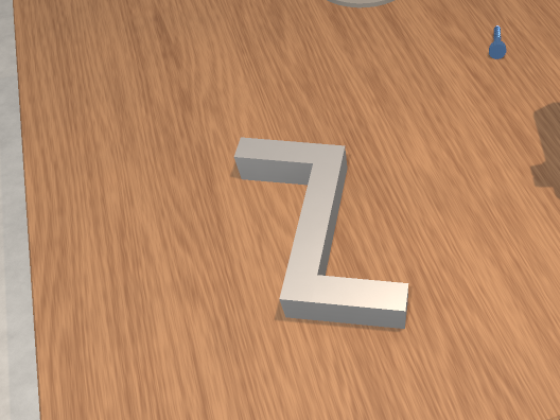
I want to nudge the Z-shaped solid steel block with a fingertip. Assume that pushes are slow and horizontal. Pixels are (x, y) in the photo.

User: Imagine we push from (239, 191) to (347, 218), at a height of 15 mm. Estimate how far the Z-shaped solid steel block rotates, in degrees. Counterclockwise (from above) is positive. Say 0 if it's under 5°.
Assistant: -13
